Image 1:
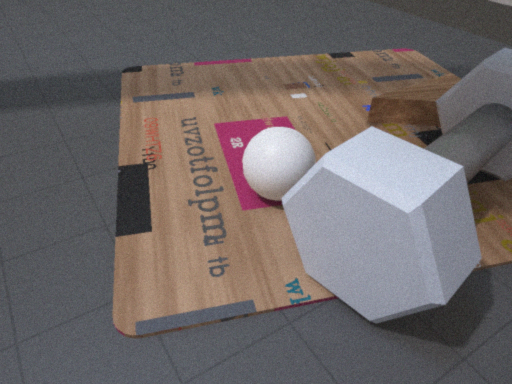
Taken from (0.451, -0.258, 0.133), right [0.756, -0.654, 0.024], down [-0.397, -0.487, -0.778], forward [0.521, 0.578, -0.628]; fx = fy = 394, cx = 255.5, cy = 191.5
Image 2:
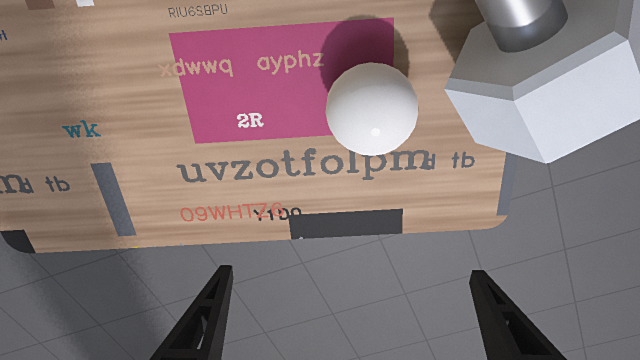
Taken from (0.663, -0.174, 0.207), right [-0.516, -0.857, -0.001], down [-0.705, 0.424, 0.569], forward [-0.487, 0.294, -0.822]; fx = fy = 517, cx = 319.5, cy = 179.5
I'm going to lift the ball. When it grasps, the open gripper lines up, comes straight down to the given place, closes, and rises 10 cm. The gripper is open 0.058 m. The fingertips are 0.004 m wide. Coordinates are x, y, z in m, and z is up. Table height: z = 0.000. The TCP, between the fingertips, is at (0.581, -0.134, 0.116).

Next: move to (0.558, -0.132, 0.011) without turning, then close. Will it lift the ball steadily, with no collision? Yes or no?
No

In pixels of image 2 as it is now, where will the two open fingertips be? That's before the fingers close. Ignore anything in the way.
(293, 131) and (427, 134)

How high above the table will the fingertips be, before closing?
0.011 m

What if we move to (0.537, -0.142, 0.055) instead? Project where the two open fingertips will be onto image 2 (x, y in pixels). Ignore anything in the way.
(341, 220) and (494, 223)

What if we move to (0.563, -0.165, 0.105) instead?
(376, 239) and (598, 244)
